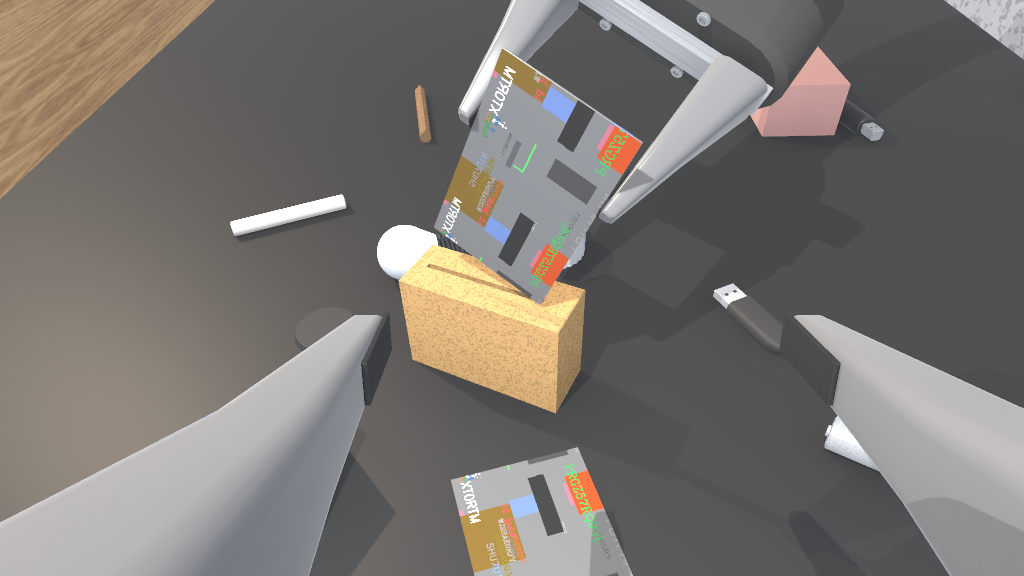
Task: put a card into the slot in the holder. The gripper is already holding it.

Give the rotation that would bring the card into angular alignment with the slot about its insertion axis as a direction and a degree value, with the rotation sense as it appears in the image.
anticlockwise 4 deg
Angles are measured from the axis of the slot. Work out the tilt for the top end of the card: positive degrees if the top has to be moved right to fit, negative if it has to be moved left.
-20°
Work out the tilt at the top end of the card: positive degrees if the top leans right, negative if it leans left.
+20°
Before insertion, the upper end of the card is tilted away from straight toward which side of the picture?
Right
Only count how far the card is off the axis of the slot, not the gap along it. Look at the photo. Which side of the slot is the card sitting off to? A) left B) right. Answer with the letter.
B
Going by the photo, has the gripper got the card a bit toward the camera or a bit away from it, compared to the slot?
A bit toward the camera, 4.7 mm.
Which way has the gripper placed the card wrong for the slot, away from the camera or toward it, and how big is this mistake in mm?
Toward the camera, 4.7 mm.
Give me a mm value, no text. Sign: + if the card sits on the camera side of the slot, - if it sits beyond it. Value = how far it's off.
4.7
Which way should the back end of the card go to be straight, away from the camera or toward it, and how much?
Away from the camera, 11 degrees.
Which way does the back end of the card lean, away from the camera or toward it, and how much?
Toward the camera, 11 degrees.
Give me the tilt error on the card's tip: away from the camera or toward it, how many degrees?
Away from the camera, 11°
